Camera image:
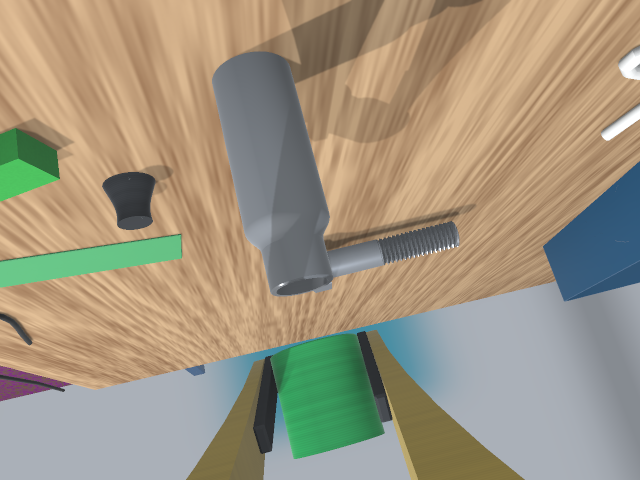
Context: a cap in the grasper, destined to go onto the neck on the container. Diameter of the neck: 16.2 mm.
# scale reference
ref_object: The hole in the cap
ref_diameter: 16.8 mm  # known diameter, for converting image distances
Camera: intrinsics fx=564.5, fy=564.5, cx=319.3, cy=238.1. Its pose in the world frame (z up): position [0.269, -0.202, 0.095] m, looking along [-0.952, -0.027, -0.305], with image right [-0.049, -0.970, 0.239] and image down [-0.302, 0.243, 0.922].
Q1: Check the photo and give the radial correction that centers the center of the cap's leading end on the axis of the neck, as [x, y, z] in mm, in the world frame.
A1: [-0.6, -0.8, 0.0]
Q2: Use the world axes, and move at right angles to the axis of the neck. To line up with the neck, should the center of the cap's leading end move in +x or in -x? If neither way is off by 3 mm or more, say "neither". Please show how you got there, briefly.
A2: Move right ≈ 0.8 mm, along [-0.03, -1.00, 0.00]
Move away from the camera ≈ 0.6 mm, along [-1.00, 0.03, 0.00]
x: 0.8 × -0.03 + 0.6 × -1.0 = -0.6 mm
Final answer: neither
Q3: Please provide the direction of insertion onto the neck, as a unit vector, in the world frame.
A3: [0.00, 0.00, -1.00]
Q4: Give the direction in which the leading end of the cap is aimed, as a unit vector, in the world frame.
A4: [0.00, 0.02, -1.00]
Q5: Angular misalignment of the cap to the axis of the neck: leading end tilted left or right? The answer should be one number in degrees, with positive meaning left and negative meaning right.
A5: 1
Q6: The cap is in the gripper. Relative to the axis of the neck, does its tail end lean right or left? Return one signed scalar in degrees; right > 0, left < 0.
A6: 1
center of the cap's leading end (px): [313, 346]
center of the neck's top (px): [302, 286]
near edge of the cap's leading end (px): [312, 340]
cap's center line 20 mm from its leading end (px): [335, 431]
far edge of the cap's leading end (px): [315, 351]
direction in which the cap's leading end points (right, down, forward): [-0.26, -0.92, 0.30]
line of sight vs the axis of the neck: 77 degrees
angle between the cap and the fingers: 62 degrees
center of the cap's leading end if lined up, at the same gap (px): [316, 346]
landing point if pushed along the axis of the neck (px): [299, 286]
